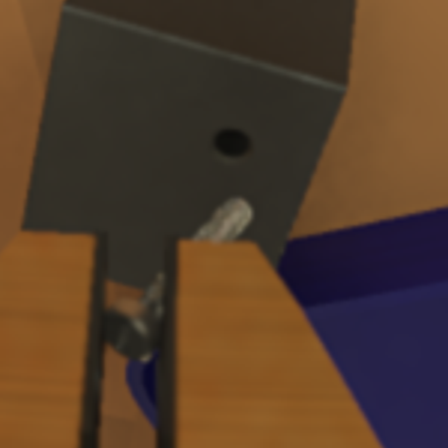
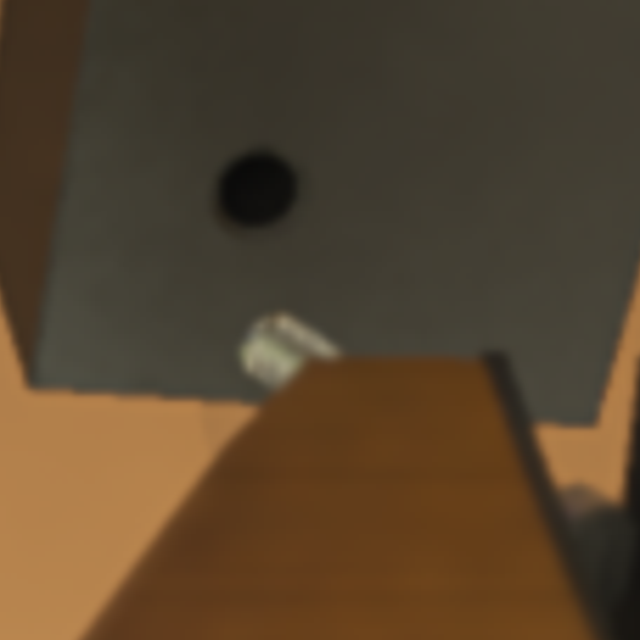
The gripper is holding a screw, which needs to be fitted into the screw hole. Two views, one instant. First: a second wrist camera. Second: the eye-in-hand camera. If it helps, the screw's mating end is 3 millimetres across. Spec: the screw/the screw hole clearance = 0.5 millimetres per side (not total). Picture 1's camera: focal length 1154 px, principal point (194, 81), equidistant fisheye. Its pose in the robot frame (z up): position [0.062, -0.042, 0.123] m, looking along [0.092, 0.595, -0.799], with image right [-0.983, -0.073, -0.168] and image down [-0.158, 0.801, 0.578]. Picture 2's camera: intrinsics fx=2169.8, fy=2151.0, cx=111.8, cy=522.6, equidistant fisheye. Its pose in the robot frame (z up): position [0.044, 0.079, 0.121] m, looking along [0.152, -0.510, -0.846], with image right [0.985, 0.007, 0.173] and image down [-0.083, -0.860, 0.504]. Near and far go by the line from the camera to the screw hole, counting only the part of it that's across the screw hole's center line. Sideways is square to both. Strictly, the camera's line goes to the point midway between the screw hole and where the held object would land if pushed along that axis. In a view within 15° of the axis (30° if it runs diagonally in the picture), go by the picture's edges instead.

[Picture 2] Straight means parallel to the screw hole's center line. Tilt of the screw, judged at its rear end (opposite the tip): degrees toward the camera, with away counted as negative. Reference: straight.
-12°

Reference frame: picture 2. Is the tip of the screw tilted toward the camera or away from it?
toward

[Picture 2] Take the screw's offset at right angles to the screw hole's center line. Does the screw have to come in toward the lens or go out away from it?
in

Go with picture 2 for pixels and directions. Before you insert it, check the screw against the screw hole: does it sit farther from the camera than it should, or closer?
Farther

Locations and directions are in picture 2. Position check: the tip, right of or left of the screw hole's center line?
Left

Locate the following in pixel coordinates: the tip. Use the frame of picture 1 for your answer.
(239, 209)

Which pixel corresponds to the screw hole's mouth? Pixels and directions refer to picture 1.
(231, 146)

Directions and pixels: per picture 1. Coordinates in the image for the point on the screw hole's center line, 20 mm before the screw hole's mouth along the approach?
(201, 274)

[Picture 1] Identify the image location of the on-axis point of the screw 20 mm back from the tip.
(132, 329)

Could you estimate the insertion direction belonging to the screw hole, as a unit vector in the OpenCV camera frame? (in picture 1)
[0.17, -0.58, 0.80]

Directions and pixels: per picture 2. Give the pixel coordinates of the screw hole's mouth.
(260, 194)

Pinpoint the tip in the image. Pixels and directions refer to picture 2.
(269, 343)

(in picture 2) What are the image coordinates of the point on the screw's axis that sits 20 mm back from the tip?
(567, 558)

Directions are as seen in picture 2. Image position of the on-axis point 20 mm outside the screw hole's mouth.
(374, 375)

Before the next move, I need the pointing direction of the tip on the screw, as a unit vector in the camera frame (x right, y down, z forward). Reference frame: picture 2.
[-0.51, -0.47, 0.72]

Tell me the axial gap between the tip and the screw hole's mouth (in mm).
12 mm

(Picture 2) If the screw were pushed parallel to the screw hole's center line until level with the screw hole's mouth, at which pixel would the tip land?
(210, 237)

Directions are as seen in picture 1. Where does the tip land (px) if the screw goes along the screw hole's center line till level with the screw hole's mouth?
(254, 135)

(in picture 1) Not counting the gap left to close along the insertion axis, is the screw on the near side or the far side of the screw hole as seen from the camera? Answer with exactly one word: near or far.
near

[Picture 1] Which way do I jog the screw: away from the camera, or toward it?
away
